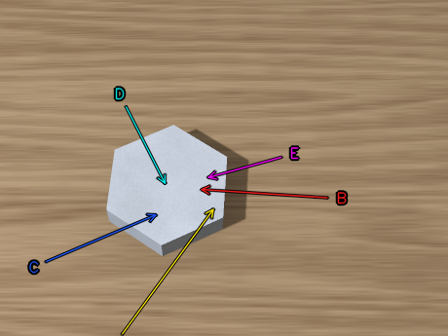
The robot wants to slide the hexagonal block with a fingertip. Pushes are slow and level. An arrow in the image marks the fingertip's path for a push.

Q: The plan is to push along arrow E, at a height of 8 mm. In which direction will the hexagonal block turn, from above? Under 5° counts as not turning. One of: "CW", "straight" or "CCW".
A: straight

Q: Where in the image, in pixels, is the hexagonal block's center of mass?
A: (168, 189)

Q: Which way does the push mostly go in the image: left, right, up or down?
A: left

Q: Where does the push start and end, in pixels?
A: From (281, 157) to (208, 177)
